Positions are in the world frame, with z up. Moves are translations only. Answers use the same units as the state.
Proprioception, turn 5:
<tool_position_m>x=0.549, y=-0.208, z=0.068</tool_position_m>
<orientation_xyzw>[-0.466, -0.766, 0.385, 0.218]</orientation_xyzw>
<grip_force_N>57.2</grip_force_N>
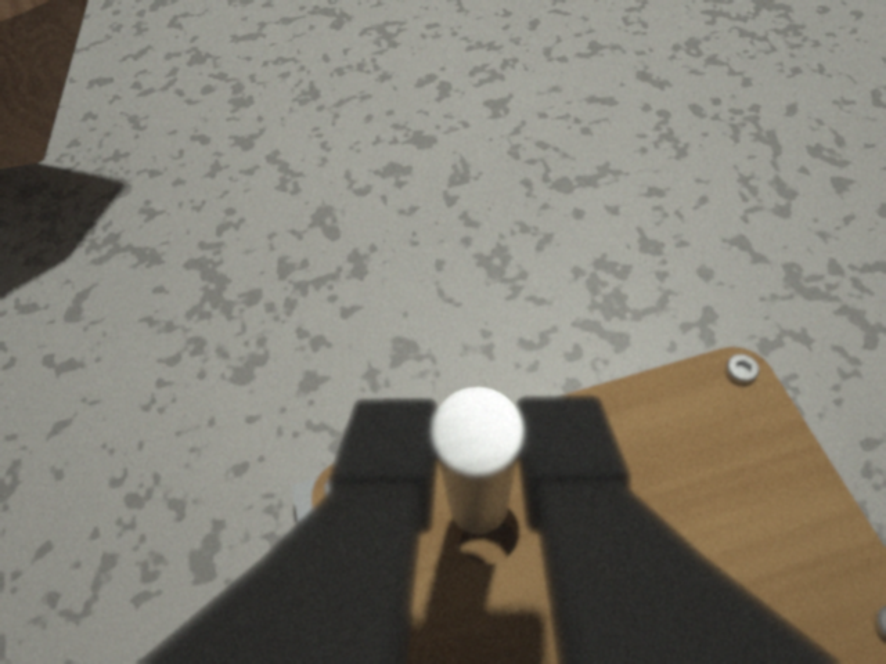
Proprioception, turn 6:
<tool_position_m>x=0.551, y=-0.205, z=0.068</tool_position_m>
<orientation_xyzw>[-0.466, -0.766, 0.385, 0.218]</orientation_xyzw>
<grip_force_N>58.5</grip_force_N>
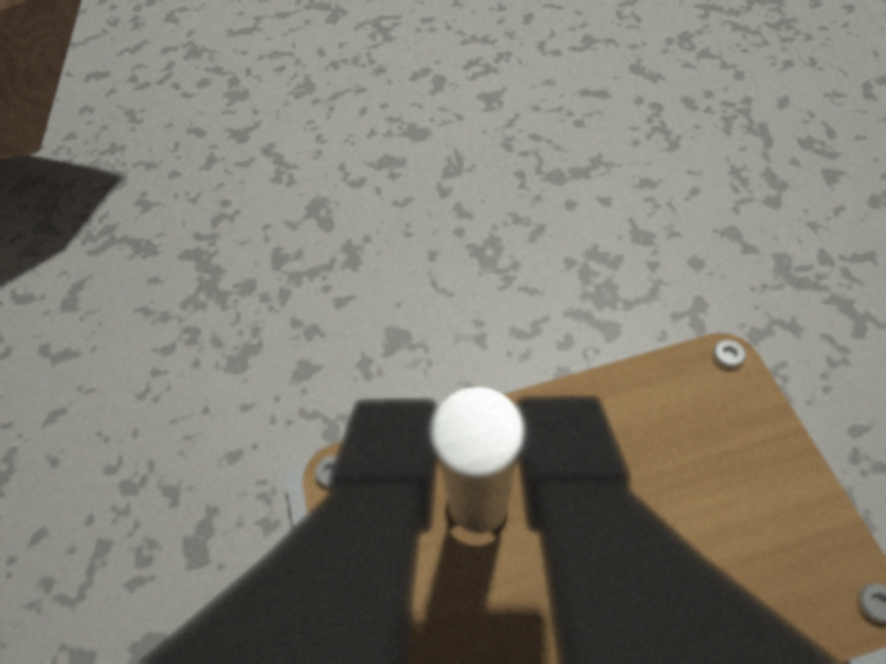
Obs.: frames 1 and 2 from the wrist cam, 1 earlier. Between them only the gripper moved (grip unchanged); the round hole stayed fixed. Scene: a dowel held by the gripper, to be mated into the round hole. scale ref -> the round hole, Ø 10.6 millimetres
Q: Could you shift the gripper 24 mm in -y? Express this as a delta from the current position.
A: x=0.000, y=-0.024, z=0.000
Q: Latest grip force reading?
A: 58.5 N
